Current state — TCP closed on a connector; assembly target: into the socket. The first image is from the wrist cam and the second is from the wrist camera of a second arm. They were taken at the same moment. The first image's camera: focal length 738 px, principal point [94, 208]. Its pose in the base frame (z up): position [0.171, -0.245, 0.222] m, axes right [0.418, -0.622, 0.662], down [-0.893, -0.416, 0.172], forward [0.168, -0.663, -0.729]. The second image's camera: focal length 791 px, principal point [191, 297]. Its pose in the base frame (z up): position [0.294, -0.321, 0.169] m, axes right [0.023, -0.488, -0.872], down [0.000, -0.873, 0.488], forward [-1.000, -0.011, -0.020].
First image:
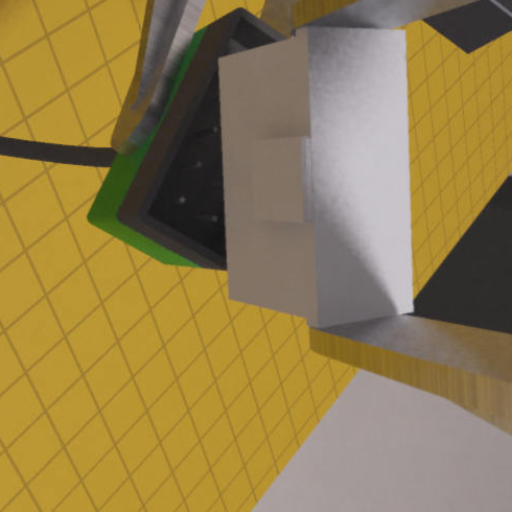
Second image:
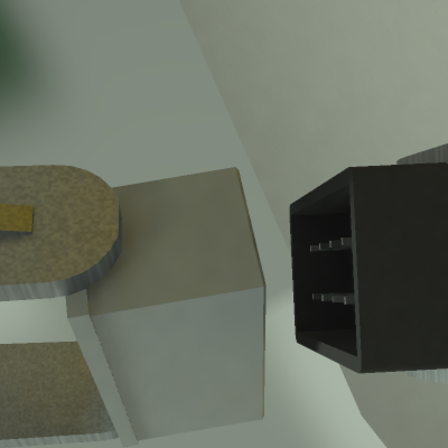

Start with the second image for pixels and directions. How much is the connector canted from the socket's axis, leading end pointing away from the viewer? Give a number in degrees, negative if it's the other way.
0
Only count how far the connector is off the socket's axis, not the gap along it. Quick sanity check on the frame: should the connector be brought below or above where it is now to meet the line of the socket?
Above
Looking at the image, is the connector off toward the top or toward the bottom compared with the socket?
It's off toward the bottom of the image.
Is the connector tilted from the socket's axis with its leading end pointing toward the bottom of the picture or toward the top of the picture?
Up
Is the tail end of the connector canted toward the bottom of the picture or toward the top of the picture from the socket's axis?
Down
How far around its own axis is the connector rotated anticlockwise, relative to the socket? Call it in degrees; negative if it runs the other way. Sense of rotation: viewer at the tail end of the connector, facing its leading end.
+32
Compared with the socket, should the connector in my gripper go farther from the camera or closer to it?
It should go closer to the camera.
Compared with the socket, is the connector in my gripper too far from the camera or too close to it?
It's too far from the camera.
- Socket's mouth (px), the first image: [236, 138]
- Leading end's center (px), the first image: [265, 177]
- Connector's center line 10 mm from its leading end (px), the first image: [313, 176]
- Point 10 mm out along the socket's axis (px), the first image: [272, 129]
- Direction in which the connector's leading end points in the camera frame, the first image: [-0.41, -0.03, 0.91]
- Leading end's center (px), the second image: [252, 307]
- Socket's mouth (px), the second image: [317, 272]
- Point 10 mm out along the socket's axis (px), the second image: [225, 277]
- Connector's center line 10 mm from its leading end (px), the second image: [167, 321]
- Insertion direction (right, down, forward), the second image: [1.00, -0.05, 0.02]
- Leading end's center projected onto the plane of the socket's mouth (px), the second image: [311, 304]
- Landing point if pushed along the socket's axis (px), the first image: [241, 180]
